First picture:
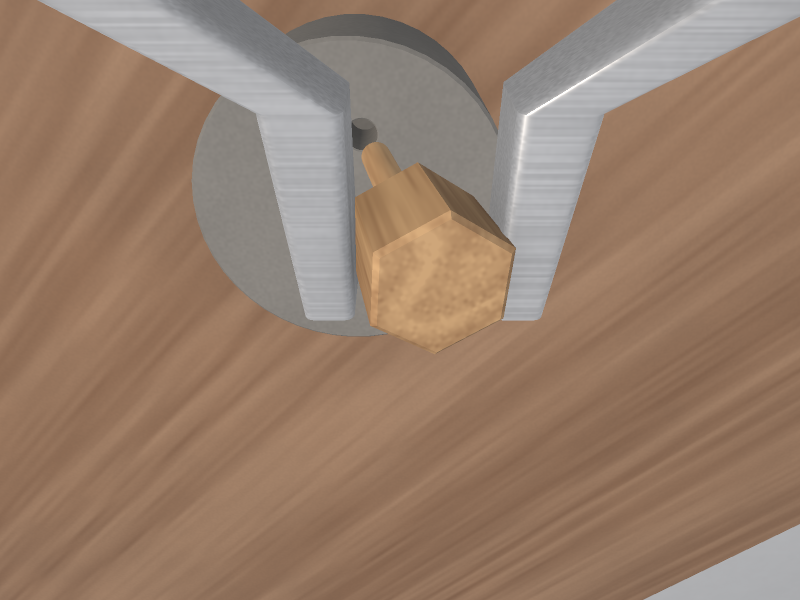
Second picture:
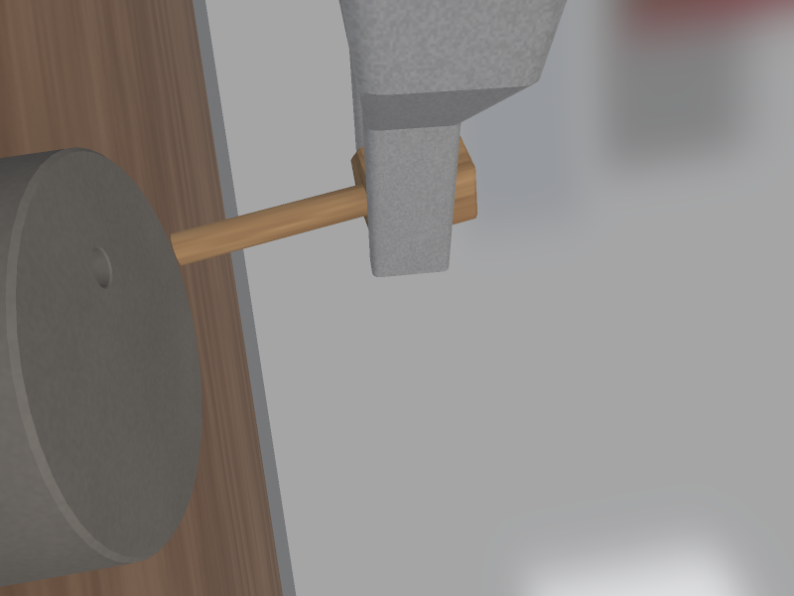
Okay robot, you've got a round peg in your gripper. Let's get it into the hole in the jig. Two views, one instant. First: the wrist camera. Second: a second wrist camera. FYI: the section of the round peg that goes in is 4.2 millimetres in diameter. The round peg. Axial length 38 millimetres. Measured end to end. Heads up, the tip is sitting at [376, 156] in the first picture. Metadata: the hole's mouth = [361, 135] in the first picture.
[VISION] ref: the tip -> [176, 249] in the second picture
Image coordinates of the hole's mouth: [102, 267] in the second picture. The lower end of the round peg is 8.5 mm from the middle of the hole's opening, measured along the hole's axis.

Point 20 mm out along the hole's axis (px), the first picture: [355, 183]
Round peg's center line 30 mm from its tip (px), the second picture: [402, 189]
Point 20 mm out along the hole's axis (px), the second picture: [266, 242]
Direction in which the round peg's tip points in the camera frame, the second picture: [-0.95, 0.28, -0.16]
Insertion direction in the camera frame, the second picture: [-0.99, 0.16, -0.05]
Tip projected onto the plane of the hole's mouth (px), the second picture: [108, 259]
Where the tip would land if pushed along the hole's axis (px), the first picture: [377, 138]
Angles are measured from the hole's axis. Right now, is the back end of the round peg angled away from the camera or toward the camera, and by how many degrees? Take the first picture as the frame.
Toward the camera, 2.6 degrees
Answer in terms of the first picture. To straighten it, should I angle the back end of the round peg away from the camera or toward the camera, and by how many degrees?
Away from the camera, 2.6 degrees
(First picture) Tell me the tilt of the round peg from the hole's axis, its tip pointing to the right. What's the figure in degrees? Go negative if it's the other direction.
-9.6
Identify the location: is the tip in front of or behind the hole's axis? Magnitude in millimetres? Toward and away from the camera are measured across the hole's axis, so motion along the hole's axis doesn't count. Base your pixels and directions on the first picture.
0 mm
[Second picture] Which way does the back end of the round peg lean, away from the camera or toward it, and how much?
Away from the camera, 7.5 degrees.
